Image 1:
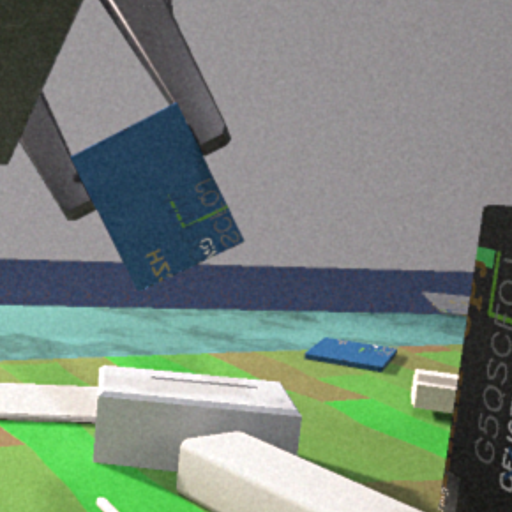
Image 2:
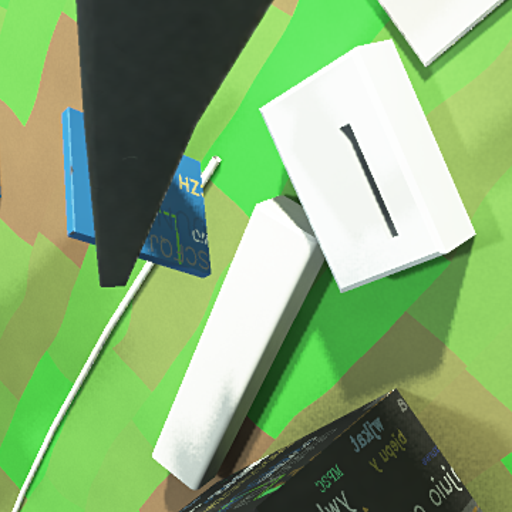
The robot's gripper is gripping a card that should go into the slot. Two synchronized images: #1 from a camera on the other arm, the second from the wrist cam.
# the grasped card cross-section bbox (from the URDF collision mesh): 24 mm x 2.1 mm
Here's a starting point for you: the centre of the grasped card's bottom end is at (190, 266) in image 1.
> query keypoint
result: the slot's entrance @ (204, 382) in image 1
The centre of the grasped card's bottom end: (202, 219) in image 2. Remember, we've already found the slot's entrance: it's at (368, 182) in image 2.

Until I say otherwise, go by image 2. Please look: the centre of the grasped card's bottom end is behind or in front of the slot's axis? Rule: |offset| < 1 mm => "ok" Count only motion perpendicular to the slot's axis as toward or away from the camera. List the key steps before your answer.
Image 2: leading end at (202, 219), slot at (368, 182)
Image 1: leading end at (190, 266), slot at (204, 382)
Let g be the gap along the axis, d the offset away from image 2's camera, and s the offset downward in image 2
s ≈ -6.0 mm
In image 2 it looks 29.5 mm out along the axis: 0.45 g + 0.89 d + 0.03 s = 29.5
In image 1 it looks 23.7 mm out along the axis: 0.97 g - 0.26 d + 0.01 s = 23.7
Solving: g = 29.4 mm, d = 18.5 mm
So: behind

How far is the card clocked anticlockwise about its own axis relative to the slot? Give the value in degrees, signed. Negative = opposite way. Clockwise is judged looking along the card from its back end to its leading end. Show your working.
Across its leading end, its midline runs from (196, 164) to (208, 276)
Matched to the slot, that would run from (198, 163) to (206, 277)
So it's rolled about 2° anticlockwise
So: +2

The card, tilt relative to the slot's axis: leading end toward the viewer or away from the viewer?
toward
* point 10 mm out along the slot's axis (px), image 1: (208, 340)
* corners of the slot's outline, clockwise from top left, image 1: (150, 376), (257, 386), (259, 389), (150, 378)
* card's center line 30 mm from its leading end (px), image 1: (126, 138)
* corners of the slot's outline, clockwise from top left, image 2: (338, 128), (349, 122), (399, 235), (388, 240)
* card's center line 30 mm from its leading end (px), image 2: (76, 173)
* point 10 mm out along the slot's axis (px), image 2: (345, 192)
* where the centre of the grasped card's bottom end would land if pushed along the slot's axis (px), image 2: (281, 187)
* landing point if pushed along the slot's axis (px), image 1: (177, 401)

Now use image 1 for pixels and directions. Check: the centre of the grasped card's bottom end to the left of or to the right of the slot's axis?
left

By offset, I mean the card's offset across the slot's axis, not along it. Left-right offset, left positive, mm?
5.3 mm
